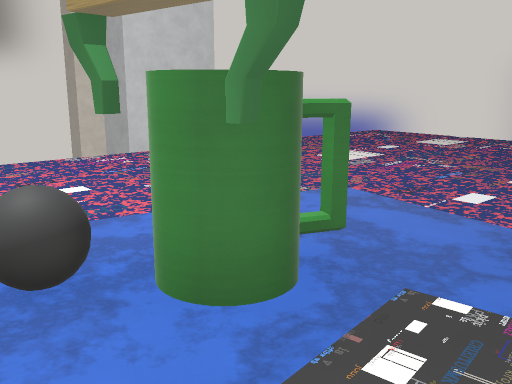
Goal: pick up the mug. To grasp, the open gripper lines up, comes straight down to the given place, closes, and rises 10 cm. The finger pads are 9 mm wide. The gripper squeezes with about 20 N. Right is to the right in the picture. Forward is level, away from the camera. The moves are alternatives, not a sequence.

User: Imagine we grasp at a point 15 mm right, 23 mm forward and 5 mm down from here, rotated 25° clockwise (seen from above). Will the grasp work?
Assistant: Yes

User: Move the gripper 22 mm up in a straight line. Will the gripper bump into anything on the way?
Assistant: No

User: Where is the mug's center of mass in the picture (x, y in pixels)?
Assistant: (239, 189)

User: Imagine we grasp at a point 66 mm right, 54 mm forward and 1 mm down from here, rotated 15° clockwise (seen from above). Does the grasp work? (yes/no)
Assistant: yes

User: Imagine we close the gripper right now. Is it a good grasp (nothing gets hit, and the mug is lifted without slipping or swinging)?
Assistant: No

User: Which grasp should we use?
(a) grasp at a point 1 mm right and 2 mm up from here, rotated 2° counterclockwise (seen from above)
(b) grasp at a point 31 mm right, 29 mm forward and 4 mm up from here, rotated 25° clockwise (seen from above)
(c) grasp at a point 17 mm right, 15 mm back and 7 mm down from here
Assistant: (b)

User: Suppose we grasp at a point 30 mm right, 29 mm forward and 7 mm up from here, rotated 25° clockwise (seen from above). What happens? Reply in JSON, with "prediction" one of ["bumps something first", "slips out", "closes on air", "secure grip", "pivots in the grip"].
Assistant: {"prediction": "secure grip"}

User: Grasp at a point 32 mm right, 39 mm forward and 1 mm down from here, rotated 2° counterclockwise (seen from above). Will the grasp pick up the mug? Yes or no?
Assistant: Yes

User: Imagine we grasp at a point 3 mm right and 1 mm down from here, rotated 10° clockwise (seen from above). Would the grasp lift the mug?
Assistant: No.

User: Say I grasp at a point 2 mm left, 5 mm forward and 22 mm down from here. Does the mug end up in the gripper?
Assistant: No
